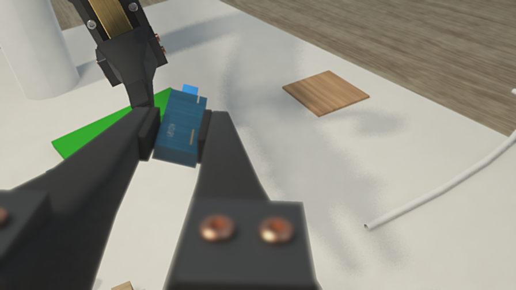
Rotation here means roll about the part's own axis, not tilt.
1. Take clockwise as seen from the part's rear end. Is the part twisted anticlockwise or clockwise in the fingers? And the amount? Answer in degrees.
clockwise, 14°

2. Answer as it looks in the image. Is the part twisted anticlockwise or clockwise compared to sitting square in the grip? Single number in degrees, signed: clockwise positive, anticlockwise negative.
14
